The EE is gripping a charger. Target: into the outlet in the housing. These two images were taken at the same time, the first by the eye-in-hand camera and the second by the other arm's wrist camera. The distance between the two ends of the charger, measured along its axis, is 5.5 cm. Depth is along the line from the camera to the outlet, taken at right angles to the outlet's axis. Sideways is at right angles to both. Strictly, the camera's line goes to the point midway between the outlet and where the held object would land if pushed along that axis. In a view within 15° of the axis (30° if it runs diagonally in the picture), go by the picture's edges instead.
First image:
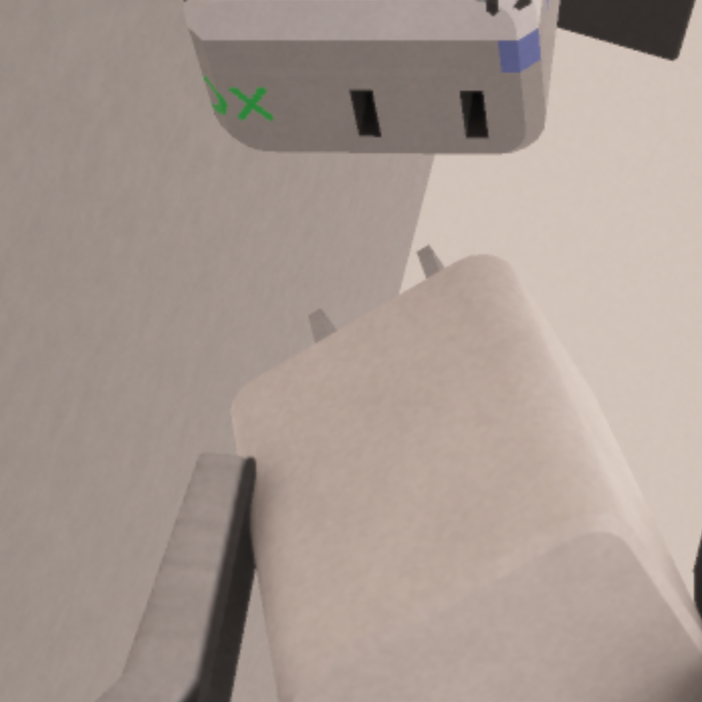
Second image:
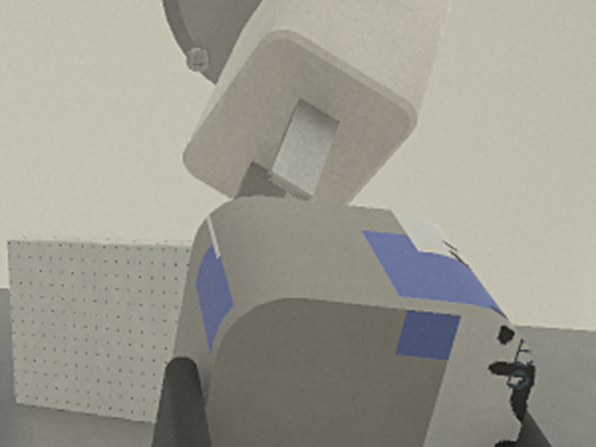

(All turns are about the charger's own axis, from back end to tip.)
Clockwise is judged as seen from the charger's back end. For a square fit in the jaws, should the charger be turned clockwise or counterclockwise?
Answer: Clockwise
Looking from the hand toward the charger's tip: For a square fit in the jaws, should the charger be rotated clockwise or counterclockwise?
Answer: Clockwise
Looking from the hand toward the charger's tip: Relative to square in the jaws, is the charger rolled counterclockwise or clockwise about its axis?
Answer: Counterclockwise
